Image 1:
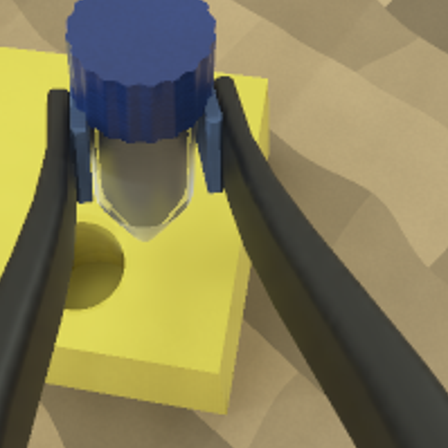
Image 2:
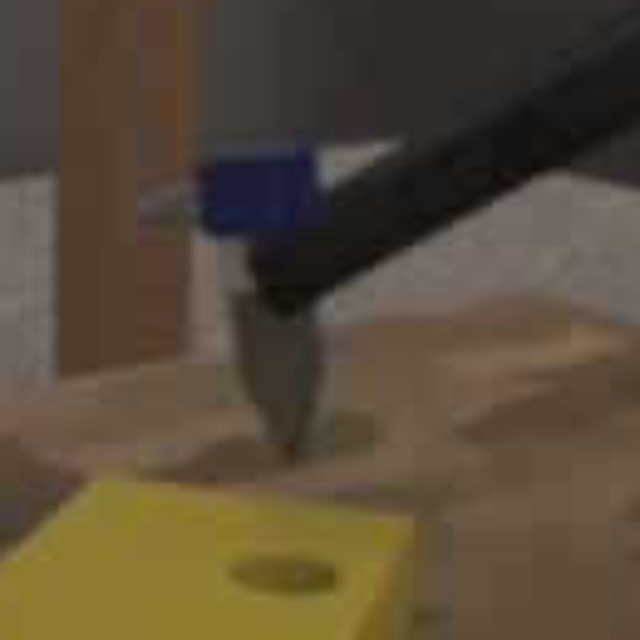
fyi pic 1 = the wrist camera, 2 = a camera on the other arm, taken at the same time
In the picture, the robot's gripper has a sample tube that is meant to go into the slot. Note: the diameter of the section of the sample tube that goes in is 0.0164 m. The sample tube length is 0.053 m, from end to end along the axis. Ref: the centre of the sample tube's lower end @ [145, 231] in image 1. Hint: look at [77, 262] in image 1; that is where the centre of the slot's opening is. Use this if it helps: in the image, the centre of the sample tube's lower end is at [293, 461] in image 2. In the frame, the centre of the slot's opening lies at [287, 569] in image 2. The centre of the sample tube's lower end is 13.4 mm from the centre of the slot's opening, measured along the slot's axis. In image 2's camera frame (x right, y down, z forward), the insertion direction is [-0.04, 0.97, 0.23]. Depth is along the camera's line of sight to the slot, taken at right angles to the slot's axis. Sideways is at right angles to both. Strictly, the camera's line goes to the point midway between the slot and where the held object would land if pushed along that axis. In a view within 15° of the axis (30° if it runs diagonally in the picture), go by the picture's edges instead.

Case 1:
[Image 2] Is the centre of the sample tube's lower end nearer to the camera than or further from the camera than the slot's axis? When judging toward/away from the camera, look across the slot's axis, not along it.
Further
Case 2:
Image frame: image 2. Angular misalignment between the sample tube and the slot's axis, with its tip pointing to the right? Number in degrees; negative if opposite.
9
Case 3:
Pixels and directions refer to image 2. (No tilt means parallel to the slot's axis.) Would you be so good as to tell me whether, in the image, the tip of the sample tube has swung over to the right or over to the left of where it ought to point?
It has swung 9° over to the right.
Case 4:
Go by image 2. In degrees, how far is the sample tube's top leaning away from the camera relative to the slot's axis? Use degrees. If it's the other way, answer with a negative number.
6
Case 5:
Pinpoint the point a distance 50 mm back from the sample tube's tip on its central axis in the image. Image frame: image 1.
[141, 41]
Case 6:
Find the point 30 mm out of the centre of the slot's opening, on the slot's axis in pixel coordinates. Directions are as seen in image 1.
[47, 199]
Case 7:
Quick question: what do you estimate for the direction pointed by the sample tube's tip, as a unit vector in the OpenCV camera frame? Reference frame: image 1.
[0.00, 0.63, 0.78]
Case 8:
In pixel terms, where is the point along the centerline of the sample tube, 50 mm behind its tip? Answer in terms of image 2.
[257, 169]
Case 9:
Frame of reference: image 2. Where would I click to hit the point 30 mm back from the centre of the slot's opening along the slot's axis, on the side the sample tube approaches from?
[295, 394]
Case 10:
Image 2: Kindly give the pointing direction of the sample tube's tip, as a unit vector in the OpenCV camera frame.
[0.12, 0.99, 0.12]
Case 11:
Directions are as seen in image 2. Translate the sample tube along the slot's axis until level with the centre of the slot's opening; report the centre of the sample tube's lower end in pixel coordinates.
[290, 535]
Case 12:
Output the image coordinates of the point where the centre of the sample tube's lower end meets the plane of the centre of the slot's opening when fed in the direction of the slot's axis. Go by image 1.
[152, 258]
